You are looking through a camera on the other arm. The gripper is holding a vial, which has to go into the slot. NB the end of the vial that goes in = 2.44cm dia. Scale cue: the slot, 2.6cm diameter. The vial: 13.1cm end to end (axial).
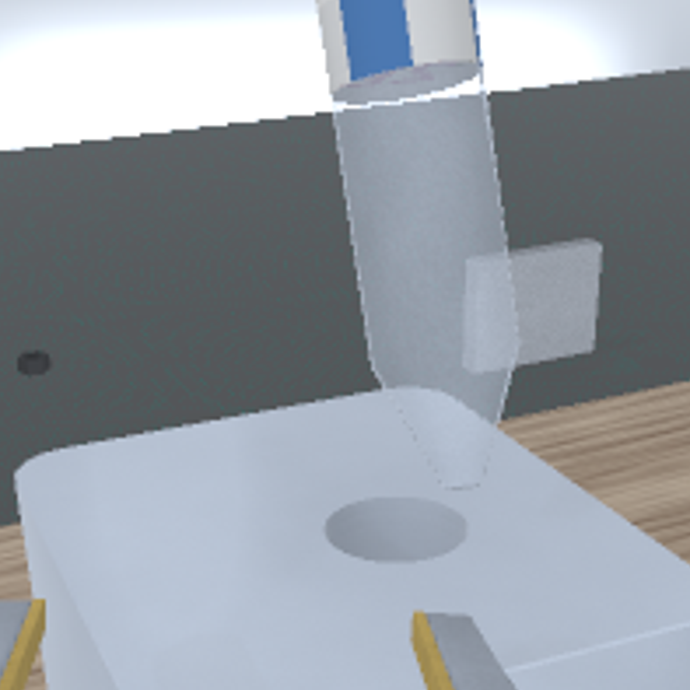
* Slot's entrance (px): (395, 528)
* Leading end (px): (463, 487)
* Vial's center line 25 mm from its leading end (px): (442, 336)
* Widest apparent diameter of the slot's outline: 144 px
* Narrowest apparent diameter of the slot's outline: 66 px
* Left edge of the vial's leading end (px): (445, 490)
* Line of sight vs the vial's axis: 84°
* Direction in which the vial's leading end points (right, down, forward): [0.16, 0.98, 0.15]
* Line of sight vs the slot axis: 63°
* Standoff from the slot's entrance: 13.7 mm
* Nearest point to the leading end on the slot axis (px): (396, 458)
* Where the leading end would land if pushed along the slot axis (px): (461, 559)
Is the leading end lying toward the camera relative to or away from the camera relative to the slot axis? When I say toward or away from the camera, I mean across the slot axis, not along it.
Toward
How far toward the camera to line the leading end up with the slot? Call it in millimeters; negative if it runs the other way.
-11.7
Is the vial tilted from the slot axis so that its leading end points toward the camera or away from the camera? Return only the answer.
Toward
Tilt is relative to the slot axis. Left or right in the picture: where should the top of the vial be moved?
Right
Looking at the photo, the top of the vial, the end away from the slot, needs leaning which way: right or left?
right
